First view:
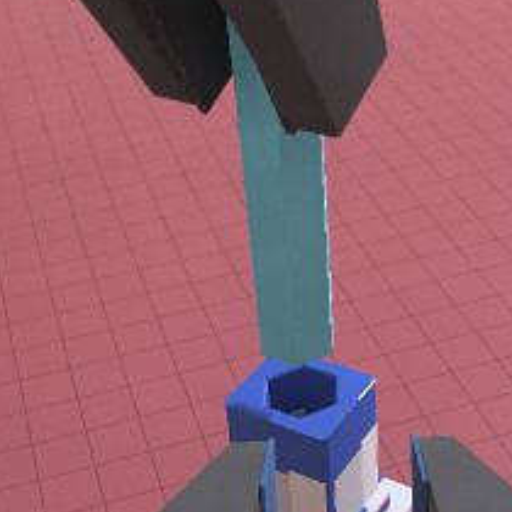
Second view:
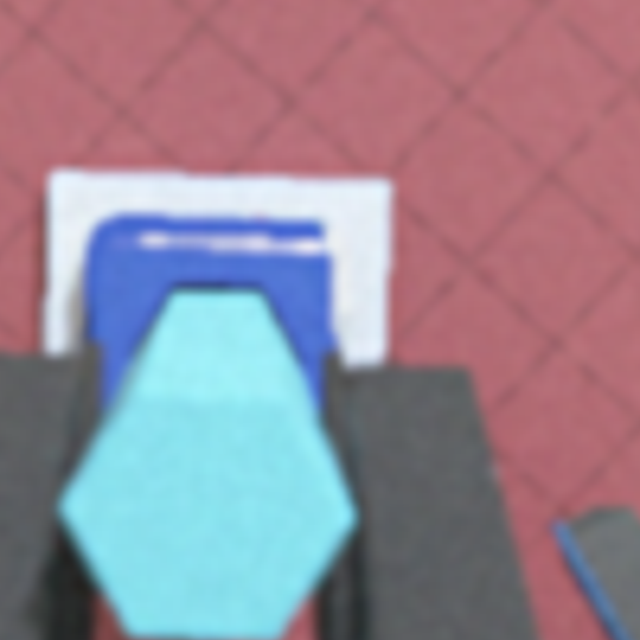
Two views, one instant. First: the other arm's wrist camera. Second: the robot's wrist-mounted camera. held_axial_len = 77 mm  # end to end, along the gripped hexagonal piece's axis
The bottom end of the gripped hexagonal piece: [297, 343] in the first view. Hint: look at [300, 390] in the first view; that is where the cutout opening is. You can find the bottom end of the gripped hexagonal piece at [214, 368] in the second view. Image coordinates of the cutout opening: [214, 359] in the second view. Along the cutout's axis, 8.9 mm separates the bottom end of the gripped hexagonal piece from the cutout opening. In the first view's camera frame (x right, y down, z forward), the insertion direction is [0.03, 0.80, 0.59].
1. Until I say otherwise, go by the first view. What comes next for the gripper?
It's lined up and straight, so guide it straight in.
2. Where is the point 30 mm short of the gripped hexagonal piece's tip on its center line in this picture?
[283, 160]
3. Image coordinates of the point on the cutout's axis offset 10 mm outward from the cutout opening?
[296, 337]
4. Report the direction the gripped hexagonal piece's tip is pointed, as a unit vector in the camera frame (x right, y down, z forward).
[0.04, 0.81, 0.59]
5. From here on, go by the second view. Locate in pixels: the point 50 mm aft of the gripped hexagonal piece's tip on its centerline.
[210, 444]
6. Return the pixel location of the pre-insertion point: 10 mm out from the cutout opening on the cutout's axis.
[214, 370]
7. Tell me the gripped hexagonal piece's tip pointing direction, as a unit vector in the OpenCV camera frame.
[0.03, -0.10, 0.99]
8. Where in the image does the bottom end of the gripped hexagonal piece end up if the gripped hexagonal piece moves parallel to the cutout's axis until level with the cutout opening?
[214, 358]
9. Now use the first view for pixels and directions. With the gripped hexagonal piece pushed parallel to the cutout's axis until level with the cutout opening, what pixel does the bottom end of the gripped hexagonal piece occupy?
[301, 389]
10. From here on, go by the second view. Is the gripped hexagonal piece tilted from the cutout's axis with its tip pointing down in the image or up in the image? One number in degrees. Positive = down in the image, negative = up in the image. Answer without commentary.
0
